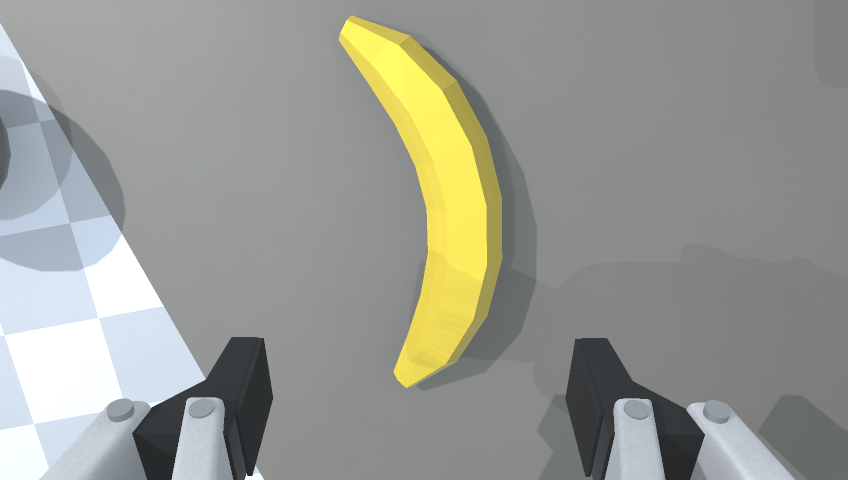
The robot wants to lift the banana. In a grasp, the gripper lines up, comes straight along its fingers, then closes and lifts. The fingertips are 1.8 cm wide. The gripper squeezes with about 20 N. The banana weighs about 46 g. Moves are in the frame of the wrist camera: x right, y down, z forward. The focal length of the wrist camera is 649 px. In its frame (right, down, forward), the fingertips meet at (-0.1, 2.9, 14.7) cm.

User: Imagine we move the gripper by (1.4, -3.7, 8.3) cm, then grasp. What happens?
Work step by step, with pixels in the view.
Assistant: Open fingertips: (363, 217) and (555, 217)
Their height above the table: 0.9 cm
Way in: clear.
The fingers overlap it by 1.8 cm from their tips.
Width at the pads: 2.6 cm
Once gripped, the pads press on it about 15° from head-on.
Weight: about 46 g
Center of mass: (442, 206)
The pads can hold that.
Answer: It's held firmly, and lifts cleanly.

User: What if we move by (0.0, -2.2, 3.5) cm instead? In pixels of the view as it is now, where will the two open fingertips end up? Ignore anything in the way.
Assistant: (298, 265) and (541, 266)
